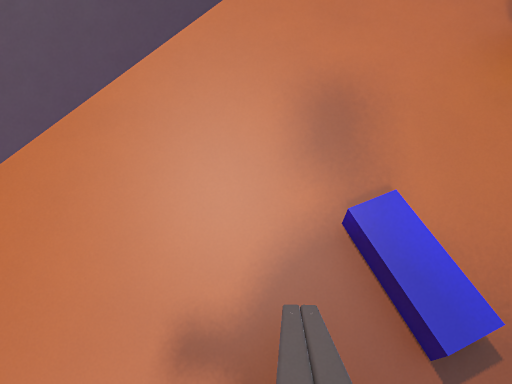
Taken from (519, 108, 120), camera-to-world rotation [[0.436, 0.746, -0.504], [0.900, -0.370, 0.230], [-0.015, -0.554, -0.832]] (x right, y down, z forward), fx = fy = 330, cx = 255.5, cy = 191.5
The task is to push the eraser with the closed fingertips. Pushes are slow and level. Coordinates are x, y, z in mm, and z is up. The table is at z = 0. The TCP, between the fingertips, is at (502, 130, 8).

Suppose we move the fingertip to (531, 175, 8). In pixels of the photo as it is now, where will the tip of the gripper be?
(471, 340)

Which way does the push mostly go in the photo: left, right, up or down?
right

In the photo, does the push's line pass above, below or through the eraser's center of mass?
Below it

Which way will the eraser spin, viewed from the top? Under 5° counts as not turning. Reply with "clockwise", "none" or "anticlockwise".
anticlockwise
